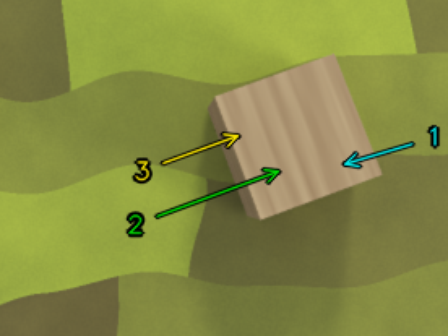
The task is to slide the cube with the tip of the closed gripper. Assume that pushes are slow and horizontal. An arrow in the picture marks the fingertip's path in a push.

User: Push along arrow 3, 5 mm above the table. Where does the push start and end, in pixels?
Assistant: From (162, 163) to (237, 136)

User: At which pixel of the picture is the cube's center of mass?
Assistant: (288, 139)

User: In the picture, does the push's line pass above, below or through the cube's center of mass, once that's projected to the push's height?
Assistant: Above it

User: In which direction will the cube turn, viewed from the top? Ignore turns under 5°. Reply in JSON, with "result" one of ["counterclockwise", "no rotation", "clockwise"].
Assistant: {"result": "clockwise"}
